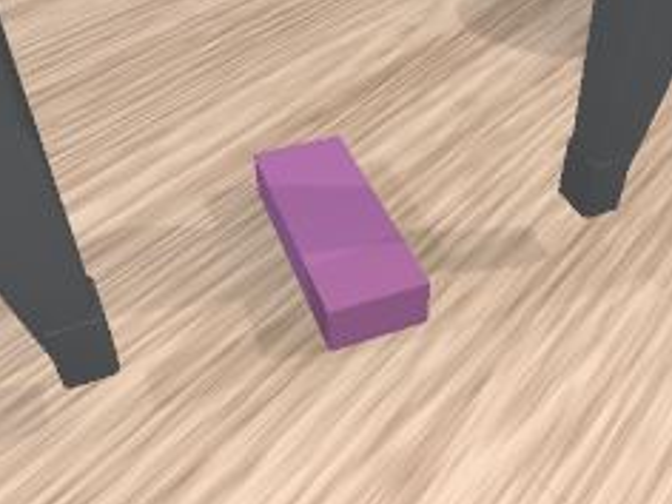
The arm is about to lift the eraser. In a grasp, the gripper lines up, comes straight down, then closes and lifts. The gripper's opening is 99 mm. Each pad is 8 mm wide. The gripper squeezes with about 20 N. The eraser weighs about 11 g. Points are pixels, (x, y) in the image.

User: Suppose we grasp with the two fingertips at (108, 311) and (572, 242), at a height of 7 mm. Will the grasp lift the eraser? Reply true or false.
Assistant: true
